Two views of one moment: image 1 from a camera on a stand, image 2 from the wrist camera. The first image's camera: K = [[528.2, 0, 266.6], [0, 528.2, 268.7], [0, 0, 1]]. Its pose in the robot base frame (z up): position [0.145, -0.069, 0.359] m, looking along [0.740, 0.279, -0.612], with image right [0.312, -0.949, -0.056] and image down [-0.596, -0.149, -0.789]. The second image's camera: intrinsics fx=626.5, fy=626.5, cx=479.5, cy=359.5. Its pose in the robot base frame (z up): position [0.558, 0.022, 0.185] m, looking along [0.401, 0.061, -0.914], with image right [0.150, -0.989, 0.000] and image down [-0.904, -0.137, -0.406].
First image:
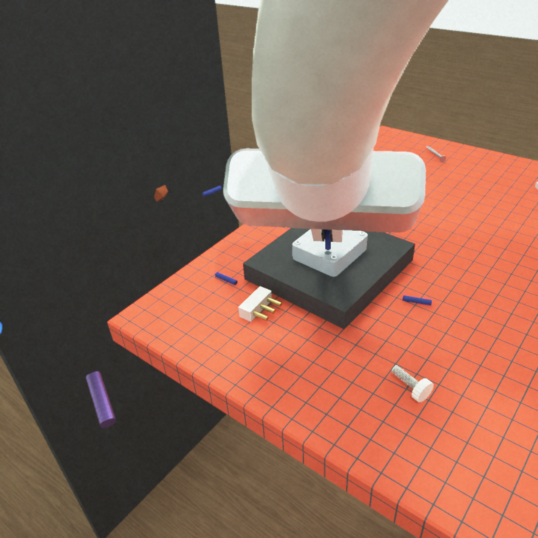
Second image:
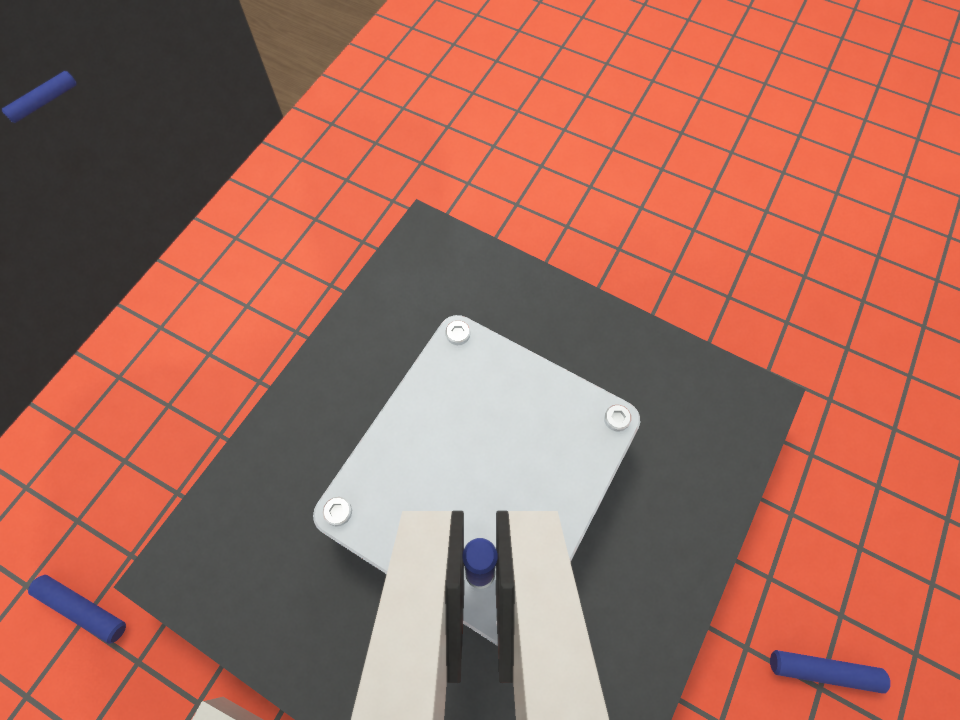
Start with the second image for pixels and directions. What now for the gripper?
It's lined up and straight, so push it straight in.
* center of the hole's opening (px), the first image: [327, 252]
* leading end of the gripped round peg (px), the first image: [327, 248]
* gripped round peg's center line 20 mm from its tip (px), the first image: [328, 232]
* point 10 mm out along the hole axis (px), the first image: [328, 244]
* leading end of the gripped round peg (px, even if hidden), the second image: [480, 571]
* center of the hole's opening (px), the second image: [480, 572]
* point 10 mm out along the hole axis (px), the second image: [480, 567]
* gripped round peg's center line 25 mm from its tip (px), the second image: [480, 557]
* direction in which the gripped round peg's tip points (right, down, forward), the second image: [0.00, 0.41, 0.91]
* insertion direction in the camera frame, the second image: [0.00, 0.41, 0.91]
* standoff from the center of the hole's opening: 4.6 mm
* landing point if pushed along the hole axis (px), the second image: [480, 573]
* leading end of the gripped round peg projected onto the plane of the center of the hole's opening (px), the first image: [327, 252]
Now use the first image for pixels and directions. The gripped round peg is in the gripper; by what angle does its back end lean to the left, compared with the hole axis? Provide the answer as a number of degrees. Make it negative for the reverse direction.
0
